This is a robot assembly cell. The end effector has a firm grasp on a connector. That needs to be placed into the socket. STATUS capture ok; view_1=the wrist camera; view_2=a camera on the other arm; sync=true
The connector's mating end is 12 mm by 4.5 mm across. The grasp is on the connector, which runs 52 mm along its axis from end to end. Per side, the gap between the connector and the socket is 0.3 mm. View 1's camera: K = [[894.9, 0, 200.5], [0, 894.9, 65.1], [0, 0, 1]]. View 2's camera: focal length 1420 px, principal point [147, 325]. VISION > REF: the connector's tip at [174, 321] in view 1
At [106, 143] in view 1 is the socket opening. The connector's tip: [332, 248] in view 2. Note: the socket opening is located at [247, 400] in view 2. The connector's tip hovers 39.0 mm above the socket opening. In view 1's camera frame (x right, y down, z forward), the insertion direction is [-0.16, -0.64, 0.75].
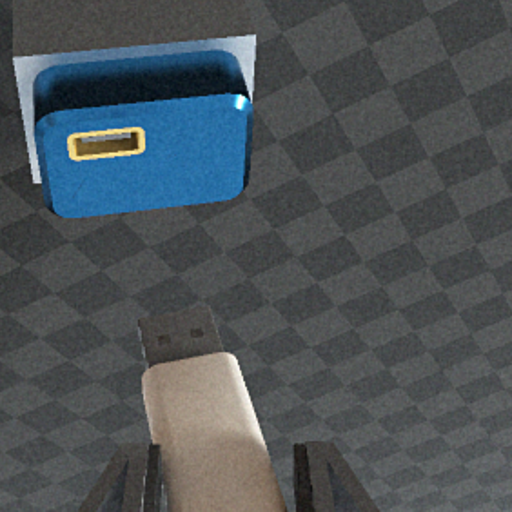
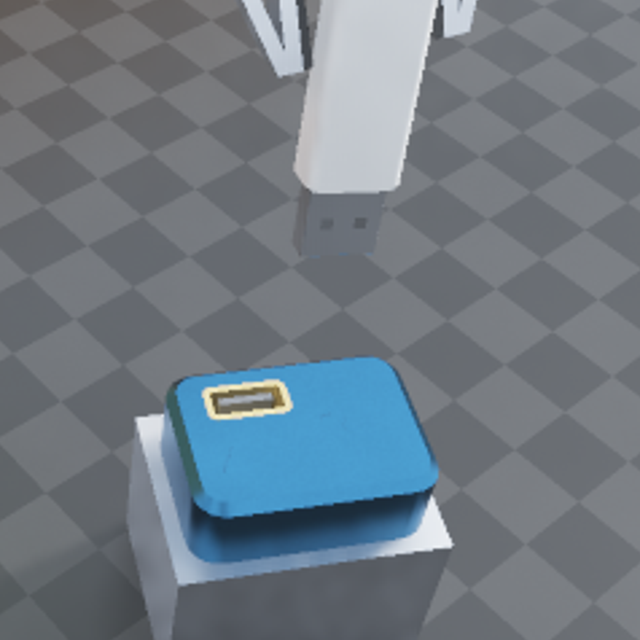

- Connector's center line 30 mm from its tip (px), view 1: [216, 477]
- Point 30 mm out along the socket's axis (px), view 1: [120, 268]
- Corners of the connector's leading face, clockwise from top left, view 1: [137, 317], [209, 304], [209, 324], [139, 337]
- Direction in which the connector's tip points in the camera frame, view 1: [-0.22, -0.46, 0.86]
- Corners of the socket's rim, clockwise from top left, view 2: [208, 393], [278, 384], [286, 406], [215, 415]
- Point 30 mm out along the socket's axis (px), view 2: [269, 277]
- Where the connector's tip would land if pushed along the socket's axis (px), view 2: [297, 411]
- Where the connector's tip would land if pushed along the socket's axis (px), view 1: [147, 153]
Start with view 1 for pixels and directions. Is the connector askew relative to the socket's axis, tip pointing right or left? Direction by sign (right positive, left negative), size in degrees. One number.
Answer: -4
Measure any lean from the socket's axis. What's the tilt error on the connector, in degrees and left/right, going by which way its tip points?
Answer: 4° left
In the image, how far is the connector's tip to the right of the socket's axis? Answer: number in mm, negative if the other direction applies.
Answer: 7.7
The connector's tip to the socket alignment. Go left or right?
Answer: Left
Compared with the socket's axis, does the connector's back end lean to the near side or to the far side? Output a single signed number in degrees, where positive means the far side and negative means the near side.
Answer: -11
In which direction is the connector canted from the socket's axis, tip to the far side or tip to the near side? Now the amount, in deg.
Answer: Far side, 11 deg
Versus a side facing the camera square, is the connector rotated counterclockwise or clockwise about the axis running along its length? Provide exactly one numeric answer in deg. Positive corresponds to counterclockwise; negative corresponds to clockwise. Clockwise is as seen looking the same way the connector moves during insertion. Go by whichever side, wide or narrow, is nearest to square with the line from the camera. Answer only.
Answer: -9
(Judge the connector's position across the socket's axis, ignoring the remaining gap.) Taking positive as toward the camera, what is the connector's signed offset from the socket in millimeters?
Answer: -4.2 mm
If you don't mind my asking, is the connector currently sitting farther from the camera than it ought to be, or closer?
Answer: farther
